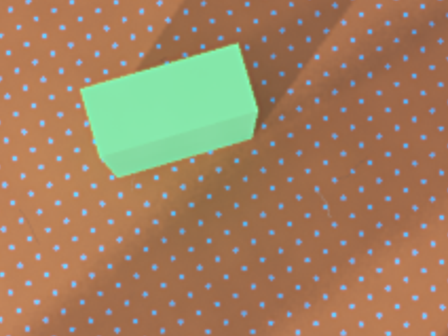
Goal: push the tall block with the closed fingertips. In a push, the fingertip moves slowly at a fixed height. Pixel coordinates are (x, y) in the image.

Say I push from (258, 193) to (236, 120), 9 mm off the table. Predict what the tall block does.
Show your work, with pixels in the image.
In the image, it goes mostly up.
The center of mass is at (173, 115). Projected to the push's height, it's at (175, 126).
The push's line passes right of the center of mass.
Pushing up, right of the center of mass, turns it counterclockwise.
Answer: It slides, and turns counterclockwise by about 25° (seen from above).
